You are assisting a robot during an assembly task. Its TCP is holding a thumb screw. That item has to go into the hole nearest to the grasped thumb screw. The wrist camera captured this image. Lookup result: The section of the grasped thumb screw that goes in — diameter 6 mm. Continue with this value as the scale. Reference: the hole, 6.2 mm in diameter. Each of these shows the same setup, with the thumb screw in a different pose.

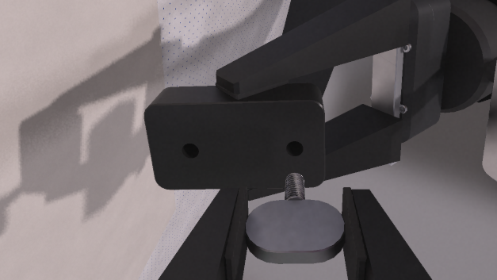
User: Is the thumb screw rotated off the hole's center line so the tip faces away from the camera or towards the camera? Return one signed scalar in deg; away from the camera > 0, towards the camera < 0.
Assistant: 0
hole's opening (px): x=294, y=148

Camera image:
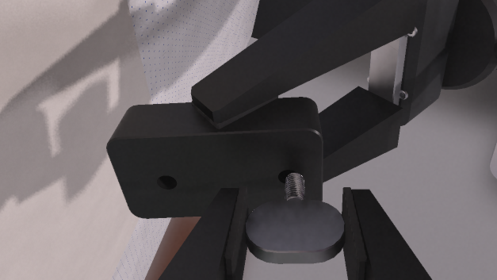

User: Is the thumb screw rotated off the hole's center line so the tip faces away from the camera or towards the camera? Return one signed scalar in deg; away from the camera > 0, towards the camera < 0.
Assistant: 11
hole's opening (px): x=288, y=176

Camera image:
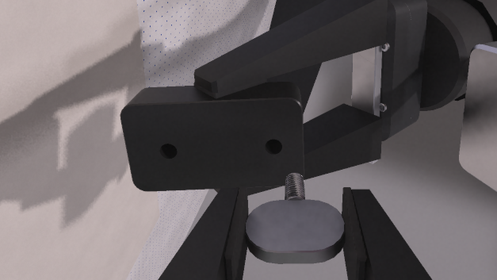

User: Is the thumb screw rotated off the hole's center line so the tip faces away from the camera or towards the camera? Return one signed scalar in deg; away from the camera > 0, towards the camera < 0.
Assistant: -1
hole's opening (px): x=273, y=146

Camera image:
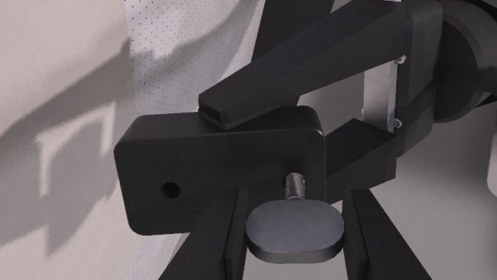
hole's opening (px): x=291, y=182

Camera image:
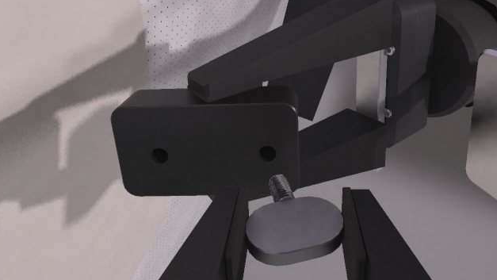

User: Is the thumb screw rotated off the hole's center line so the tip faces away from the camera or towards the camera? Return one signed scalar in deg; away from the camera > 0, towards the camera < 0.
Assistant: 2
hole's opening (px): x=267, y=153
